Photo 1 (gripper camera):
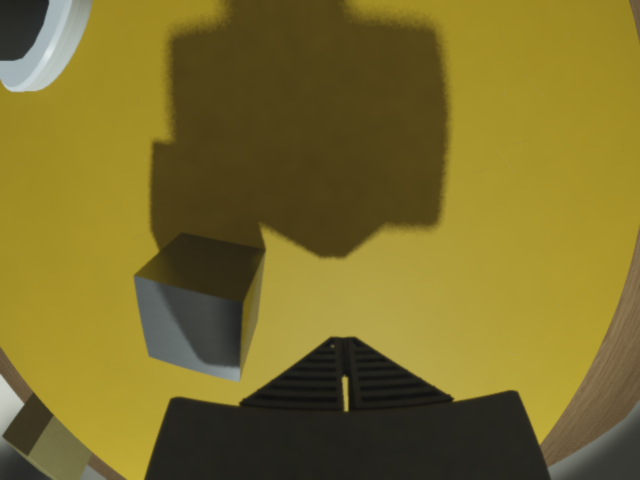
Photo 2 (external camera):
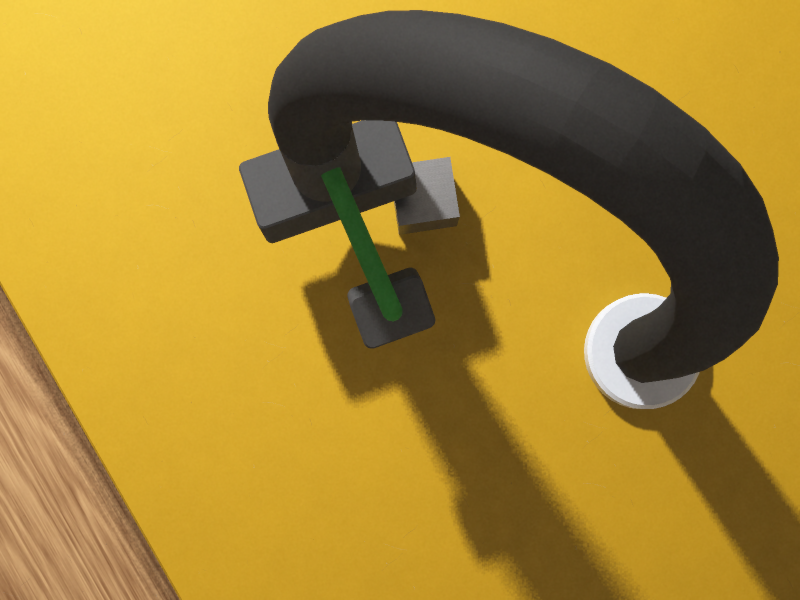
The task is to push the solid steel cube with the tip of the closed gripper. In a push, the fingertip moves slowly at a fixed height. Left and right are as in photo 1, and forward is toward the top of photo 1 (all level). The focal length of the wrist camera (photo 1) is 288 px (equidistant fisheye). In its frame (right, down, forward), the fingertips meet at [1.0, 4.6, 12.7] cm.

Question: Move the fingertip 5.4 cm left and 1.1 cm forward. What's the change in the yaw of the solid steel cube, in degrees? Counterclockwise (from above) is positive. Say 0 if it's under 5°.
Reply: 0

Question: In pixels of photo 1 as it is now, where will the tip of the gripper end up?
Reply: [224, 318]

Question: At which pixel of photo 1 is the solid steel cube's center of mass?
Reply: [205, 303]
